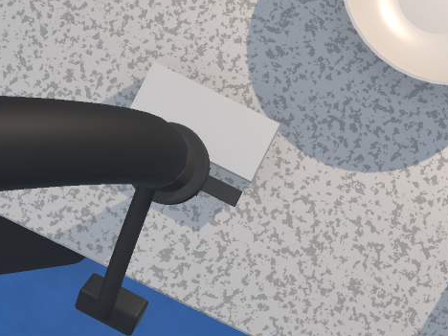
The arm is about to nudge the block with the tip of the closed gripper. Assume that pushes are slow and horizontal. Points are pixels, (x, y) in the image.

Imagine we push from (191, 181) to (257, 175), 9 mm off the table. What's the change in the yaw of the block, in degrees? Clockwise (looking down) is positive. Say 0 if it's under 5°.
-10
